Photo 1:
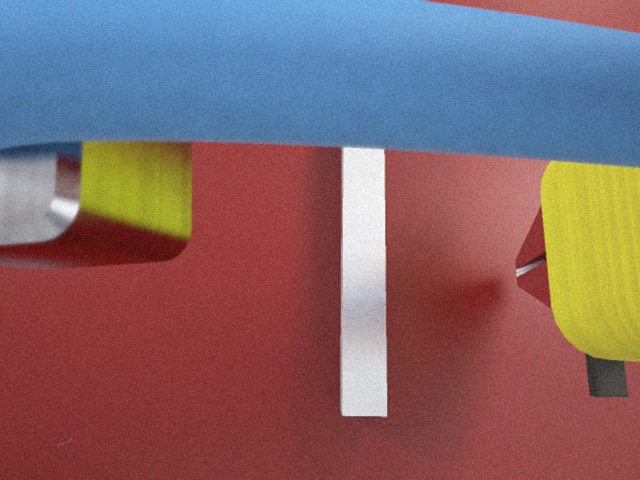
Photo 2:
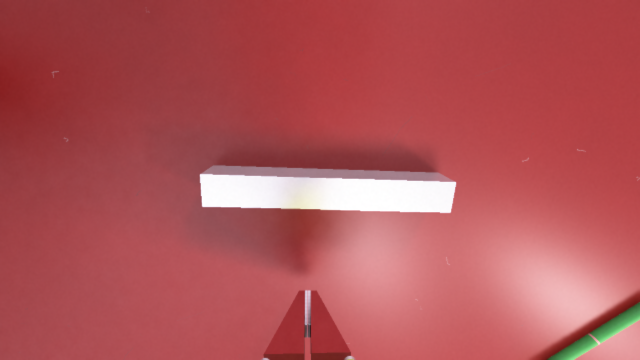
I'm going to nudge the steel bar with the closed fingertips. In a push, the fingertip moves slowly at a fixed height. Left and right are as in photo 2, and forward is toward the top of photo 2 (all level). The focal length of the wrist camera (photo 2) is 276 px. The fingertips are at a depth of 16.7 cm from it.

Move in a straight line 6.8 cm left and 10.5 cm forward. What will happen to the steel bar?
It slides, and turns clockwise by about 20° (seen from above).

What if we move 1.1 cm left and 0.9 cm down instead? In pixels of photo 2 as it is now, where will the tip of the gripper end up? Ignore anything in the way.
[291, 286]

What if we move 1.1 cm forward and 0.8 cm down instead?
[307, 273]

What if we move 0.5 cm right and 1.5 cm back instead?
[315, 316]
